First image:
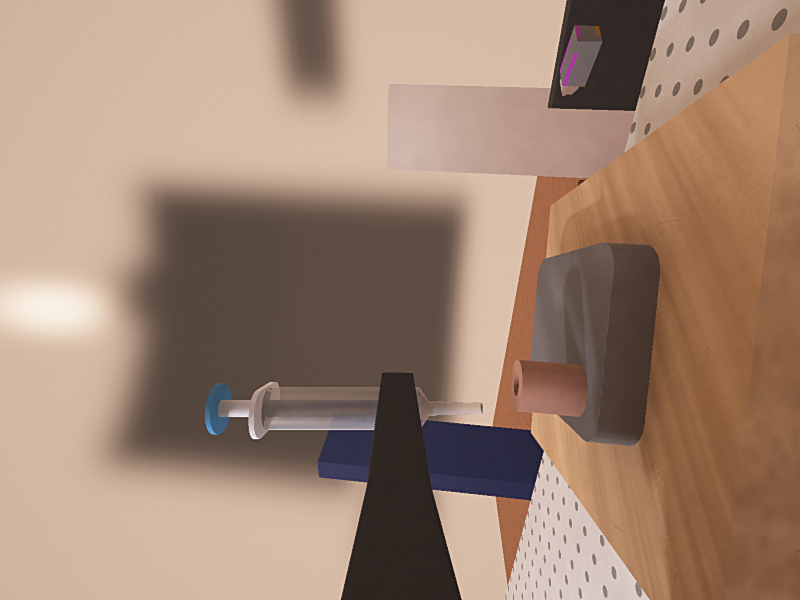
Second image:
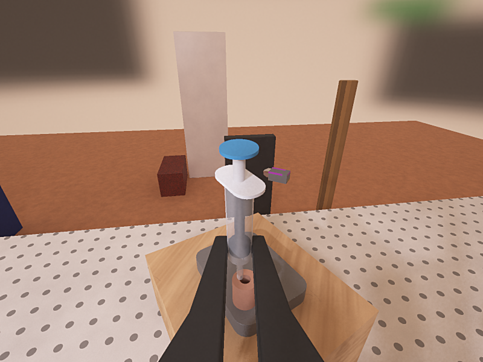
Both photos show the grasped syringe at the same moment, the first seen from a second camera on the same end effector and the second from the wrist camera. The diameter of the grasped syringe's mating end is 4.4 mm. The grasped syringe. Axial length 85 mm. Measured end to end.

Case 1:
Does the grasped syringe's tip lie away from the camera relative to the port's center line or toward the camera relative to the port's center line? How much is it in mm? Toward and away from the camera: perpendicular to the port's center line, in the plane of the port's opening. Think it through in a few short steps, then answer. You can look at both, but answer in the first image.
The first image: tip at (481,408), port at (516,385)
The second image: tip at (240,277), port at (245,279)
Let g be the gap along the axis, d the offset away from the first image's camera, and s the offset downward in the first image
s ≈ 8.5 mm
In the first image it looks 10.4 mm out along the axis: 0.98 g + 0.22 d - 0.01 s = 10.4
In the second image it looks -3.0 mm across the axis (right is positive): -0.75 d - 0.67 s = -3.0
Solving: g = 11.5 mm, d = -3.6 mm
So: 3.6 mm toward
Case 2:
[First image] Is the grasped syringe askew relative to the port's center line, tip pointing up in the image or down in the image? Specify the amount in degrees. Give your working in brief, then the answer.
Tip at (481,408)
50 mm back along its center line: (326,408)
If it were straight, that would be at (330,394)
The difference has a component of 13.7 px down in the image
At about 3.14 px/mm, that's 13.7 / 3.14 = 4.4 mm
Its tail end leans asin(4.4 / 50) = 5° that way, so its tip points up in the image
So: 5° up
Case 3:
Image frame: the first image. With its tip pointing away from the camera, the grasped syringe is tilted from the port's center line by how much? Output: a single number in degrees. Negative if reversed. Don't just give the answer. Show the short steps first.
If it were straight, the grasped syringe would be seen about 82° from end-on
It's seen about 78° from end-on
Its tail end leans 82 - 78 = 4° toward the camera, so its tip points away from the camera
So: 4
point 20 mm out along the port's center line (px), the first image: (456,379)
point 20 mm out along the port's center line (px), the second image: (245,256)
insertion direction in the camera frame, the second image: [0.00, 0.88, 0.47]
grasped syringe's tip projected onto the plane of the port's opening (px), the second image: (240,290)
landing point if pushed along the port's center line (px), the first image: (518,411)
